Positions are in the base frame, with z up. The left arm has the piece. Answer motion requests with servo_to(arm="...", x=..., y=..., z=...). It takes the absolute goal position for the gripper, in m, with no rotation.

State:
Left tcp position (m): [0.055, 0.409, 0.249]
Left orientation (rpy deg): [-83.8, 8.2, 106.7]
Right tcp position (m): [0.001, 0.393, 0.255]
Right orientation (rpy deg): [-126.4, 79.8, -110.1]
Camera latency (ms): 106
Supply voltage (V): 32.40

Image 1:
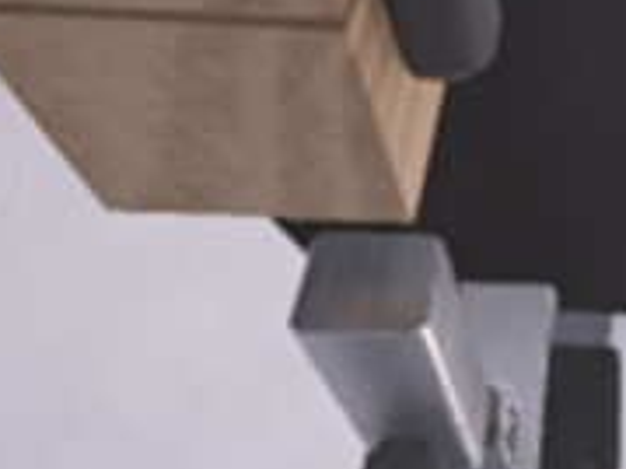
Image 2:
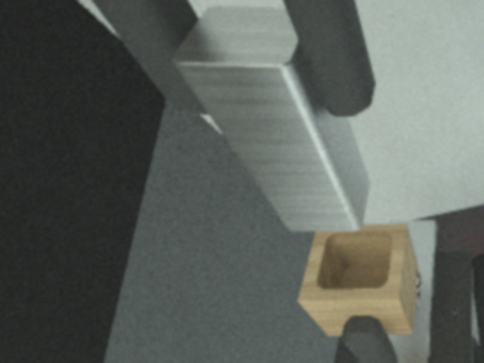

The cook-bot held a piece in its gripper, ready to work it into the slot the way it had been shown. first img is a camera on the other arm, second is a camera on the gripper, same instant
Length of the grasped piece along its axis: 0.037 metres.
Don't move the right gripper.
servo_to(arm="right", x=0.001, y=0.393, z=0.255)
